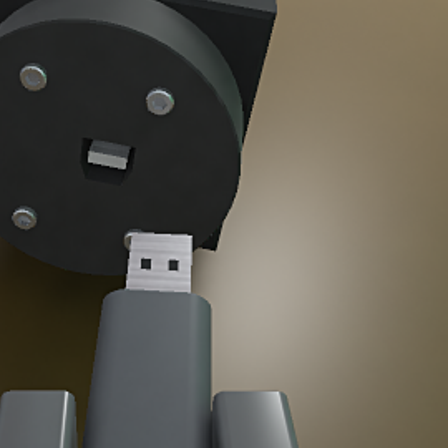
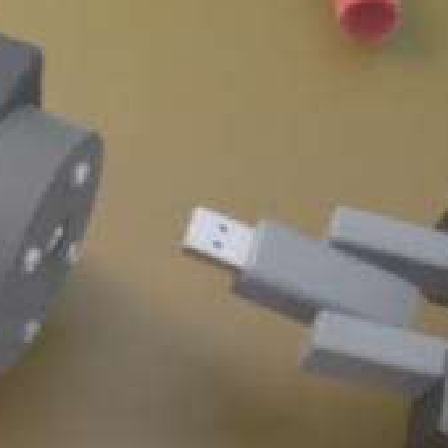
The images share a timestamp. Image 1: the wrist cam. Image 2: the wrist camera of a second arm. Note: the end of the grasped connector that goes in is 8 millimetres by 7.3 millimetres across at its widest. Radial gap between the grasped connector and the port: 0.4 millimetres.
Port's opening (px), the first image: (106, 162)
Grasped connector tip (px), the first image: (161, 251)
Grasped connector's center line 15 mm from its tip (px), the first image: (155, 342)
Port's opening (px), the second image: (58, 241)
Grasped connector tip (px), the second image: (187, 232)
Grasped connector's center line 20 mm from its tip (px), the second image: (283, 271)
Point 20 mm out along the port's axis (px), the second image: (155, 283)
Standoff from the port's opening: 21.7 mm
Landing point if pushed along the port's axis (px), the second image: (84, 190)
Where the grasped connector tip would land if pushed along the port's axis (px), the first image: (178, 165)
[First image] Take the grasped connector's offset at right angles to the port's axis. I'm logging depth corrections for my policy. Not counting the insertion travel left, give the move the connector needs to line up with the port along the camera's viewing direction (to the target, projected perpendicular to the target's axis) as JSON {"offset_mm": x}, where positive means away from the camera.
{"offset_mm": 3.1}
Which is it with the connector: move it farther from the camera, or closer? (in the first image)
Move it farther from the camera, 3.1 mm.
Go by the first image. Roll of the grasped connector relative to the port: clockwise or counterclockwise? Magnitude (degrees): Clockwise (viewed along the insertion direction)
8° counterclockwise
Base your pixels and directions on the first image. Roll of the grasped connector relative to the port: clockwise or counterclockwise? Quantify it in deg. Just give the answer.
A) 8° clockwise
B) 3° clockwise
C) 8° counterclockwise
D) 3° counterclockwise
C
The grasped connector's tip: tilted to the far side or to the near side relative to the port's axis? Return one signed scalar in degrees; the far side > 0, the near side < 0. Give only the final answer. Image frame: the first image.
-6
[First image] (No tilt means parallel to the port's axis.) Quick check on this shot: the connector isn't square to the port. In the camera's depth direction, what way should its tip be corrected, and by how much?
Away from the camera, 6°
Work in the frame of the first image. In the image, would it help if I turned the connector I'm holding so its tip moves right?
Yes
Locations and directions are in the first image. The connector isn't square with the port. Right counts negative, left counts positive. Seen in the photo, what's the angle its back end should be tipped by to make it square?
6°
